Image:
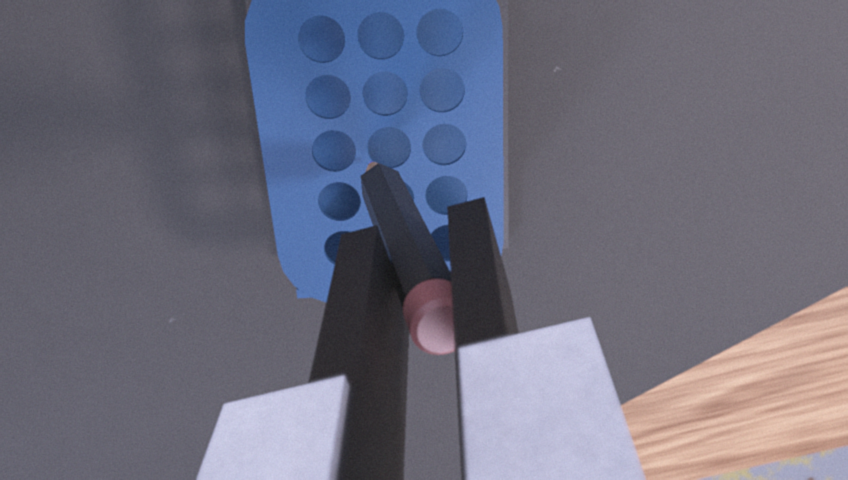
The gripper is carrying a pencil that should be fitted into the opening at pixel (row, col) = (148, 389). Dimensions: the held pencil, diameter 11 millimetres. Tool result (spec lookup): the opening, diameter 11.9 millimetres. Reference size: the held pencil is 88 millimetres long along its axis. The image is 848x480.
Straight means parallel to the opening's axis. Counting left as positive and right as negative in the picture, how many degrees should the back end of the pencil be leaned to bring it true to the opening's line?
9°
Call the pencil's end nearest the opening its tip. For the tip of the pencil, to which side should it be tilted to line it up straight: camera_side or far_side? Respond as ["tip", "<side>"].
["tip", "camera_side"]
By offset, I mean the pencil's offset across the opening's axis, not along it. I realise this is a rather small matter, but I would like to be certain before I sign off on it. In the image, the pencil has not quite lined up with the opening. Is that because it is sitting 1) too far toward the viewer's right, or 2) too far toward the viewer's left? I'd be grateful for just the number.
2
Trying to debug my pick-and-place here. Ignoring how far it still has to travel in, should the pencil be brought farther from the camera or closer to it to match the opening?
Closer
